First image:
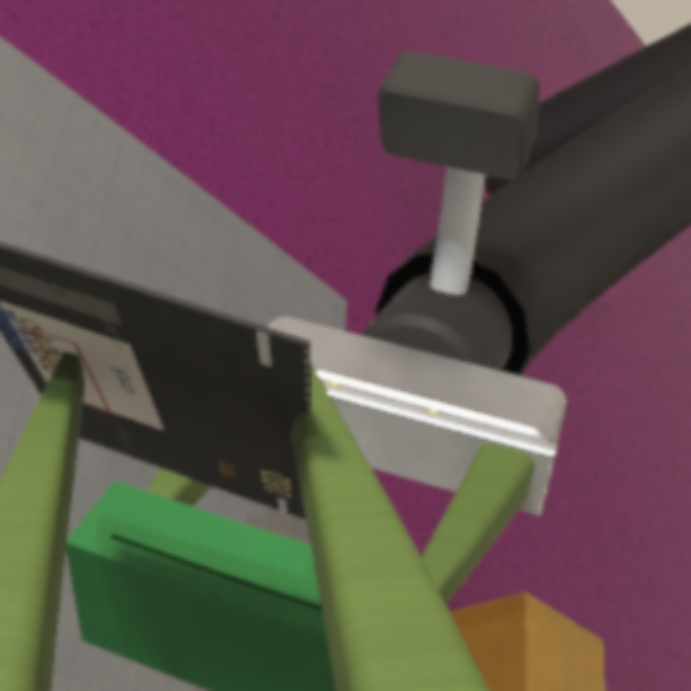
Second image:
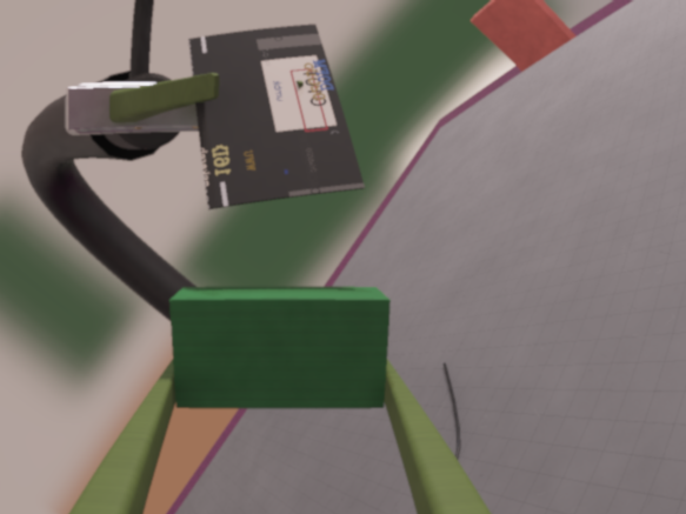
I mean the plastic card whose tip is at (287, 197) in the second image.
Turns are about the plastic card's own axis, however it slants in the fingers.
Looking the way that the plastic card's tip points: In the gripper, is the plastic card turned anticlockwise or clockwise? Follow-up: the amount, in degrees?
Clockwise, 23.7 deg
